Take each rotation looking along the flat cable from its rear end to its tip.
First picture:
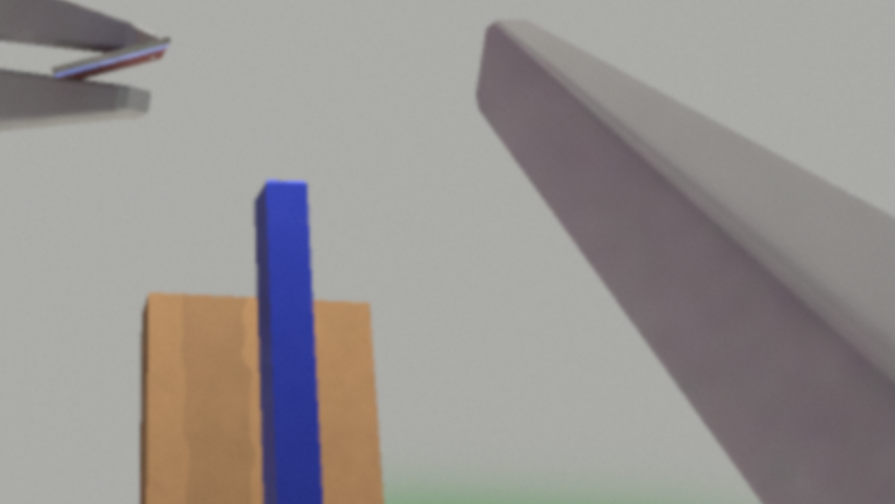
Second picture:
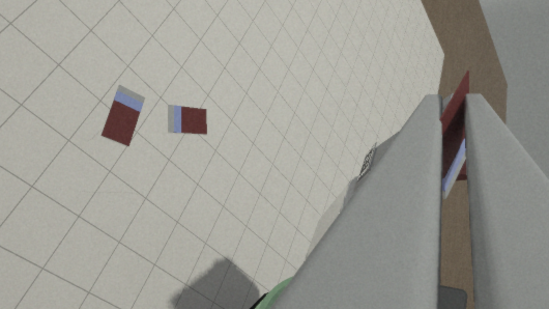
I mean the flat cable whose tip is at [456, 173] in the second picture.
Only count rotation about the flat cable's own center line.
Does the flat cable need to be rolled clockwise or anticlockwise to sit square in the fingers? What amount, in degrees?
Anticlockwise, 23°
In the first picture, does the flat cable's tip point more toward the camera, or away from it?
Toward
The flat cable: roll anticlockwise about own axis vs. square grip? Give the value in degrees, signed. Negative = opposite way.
-23
